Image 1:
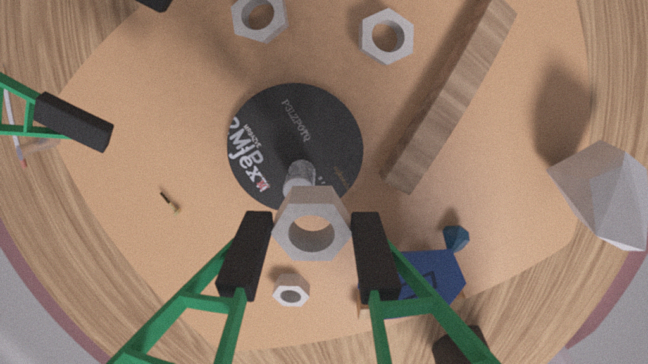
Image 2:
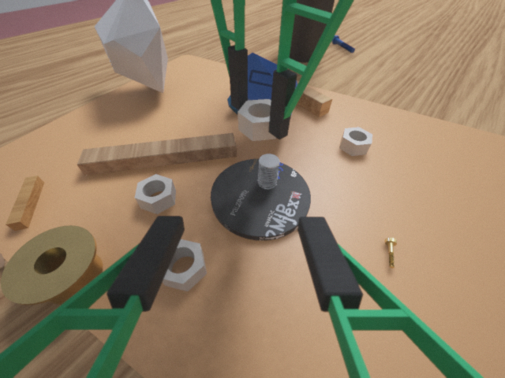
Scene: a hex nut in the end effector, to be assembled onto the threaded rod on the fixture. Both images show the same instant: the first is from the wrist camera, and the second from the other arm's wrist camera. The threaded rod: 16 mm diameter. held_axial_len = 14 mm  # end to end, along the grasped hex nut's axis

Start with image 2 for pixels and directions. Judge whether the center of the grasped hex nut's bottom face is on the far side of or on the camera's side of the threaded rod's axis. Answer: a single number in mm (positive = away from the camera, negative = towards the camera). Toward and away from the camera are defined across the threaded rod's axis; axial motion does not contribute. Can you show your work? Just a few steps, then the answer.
Image 2: leading end at (260, 128), threaded rod at (269, 160)
Image 1: leading end at (312, 214), threaded rod at (298, 191)
Let g be the gap along the axis, d the offset away from image 2's camera, and s the offset to the right in image 2
s ≈ -7.8 mm
In image 2 it looks 20.6 mm out along the axis: 0.74 g + 0.67 d + 0.02 s = 20.6
In image 1 it looks 7.1 mm across the axis (right is positive): 0.85 d - 0.53 s = 7.1
Solving: g = 24.9 mm, d = 3.5 mm
Answer: +3.5
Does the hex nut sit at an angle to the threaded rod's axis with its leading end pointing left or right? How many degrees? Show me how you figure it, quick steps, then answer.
Leading end at (260, 128)
10 mm back along its center line: (261, 115)
If it were straight, that would be at (261, 115)
The difference has a component of 0.1 px left
At about 1.57 px/mm, that's 0.1 / 1.57 = 0.1 mm
Its rear end leans asin(0.1 / 10) = 1° that way, so its leading end points right
Answer: Right, 1°
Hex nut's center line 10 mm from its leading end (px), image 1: (311, 228)
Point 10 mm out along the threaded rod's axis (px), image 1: (296, 202)
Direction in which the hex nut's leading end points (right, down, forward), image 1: [-0.01, -0.43, 0.90]
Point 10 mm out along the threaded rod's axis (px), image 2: (270, 149)
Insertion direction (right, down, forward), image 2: [-0.01, 0.65, 0.76]
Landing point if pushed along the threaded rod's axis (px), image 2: (259, 156)
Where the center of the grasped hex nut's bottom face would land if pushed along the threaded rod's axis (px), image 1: (314, 185)
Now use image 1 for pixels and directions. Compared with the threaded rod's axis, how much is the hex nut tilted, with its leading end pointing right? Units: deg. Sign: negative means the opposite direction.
0
